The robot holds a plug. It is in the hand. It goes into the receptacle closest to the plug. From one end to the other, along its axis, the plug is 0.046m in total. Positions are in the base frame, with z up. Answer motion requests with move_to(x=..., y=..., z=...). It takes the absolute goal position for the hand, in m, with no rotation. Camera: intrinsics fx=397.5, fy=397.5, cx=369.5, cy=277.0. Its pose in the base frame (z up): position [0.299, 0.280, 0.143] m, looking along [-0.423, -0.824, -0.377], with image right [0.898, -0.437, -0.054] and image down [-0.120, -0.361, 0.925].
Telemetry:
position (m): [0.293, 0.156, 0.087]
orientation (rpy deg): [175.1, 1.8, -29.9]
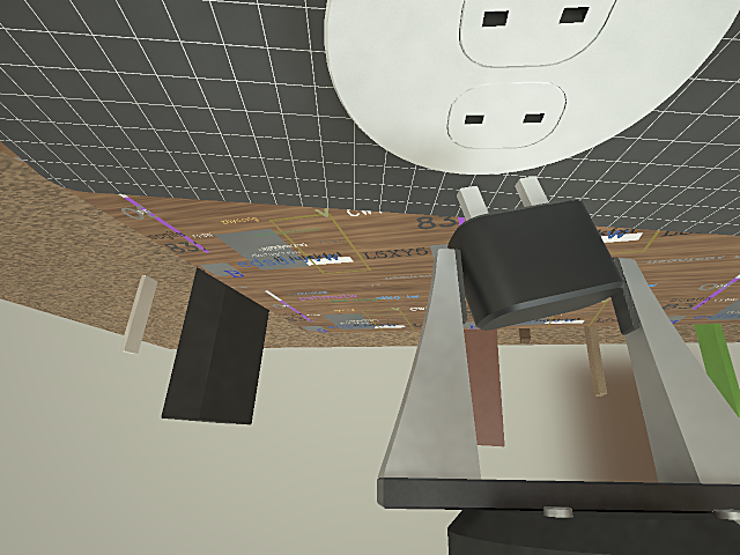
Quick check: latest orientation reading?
[175.1, 1.8, -29.9]
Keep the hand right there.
move_to(x=0.293, y=0.156, z=0.087)
